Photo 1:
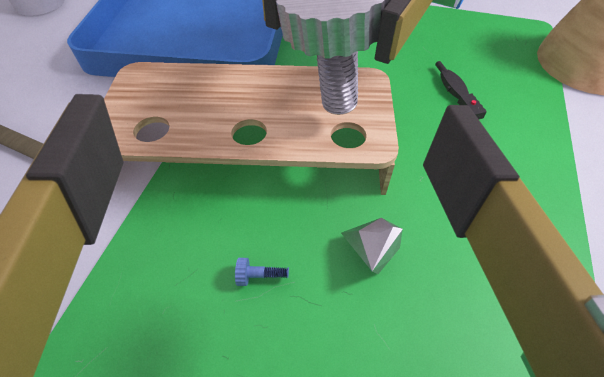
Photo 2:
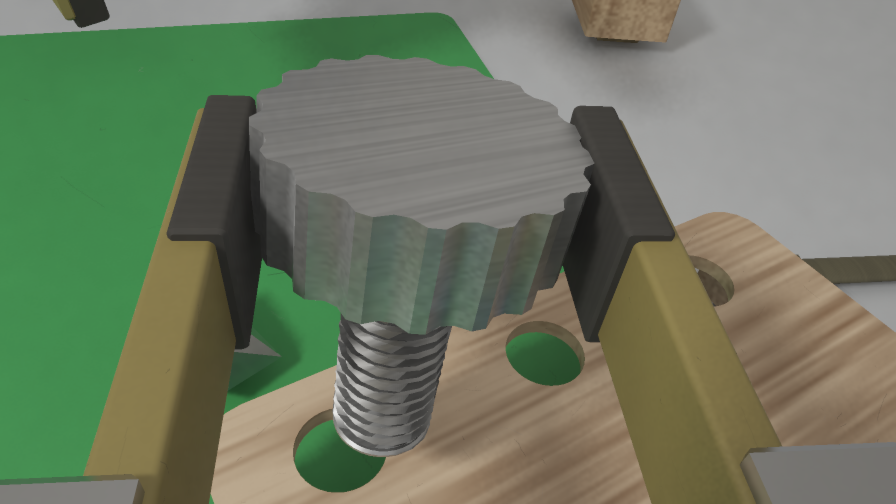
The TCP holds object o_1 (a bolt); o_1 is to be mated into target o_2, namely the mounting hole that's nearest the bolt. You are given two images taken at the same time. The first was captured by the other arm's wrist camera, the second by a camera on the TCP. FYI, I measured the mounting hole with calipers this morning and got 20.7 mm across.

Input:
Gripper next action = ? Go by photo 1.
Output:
Swing the bolt's back end 6.4° to the right and 3.8° further from the camera, pivoting on its tip. Shift the bolt 7 mm to the right and 6 mm nearer to the camera. Then push it straight in.
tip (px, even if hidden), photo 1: (340, 102)
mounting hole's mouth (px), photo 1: (348, 134)
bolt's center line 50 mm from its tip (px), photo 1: (334, 19)
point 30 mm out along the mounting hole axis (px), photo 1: (353, 93)
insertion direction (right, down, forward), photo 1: [0.01, 0.58, 0.81]
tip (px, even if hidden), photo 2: (381, 417)
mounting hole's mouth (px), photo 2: (340, 447)
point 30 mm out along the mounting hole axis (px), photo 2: (337, 368)
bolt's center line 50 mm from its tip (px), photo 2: (413, 216)
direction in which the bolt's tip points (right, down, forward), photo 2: [-0.16, 0.77, 0.61]
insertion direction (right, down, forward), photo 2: [-0.09, 0.71, 0.70]
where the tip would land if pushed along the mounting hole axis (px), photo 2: (379, 460)
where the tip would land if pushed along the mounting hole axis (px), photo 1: (337, 126)
